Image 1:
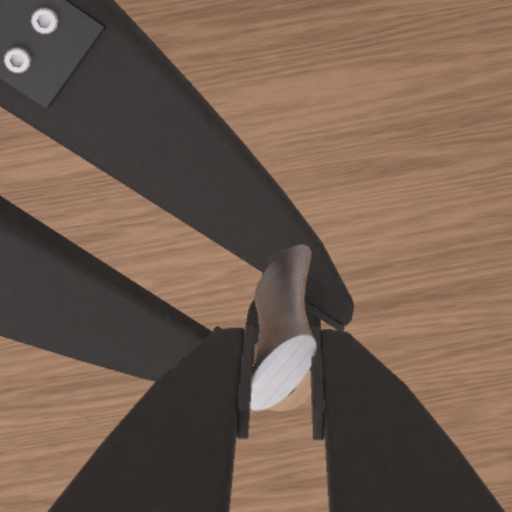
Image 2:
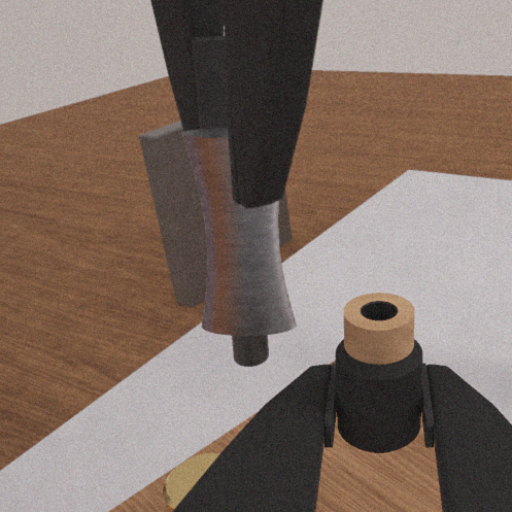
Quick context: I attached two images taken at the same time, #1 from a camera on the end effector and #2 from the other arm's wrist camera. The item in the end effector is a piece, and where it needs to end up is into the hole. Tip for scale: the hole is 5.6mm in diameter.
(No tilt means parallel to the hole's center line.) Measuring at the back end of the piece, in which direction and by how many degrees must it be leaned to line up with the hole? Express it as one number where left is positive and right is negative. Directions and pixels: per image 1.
+2°
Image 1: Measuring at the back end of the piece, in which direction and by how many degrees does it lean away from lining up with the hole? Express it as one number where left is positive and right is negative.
-2°
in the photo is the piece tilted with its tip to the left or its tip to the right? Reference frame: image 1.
left
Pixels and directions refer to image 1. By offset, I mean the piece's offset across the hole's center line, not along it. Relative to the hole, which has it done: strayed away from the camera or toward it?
toward
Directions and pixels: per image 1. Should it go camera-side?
No.
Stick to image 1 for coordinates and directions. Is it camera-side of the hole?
Yes.
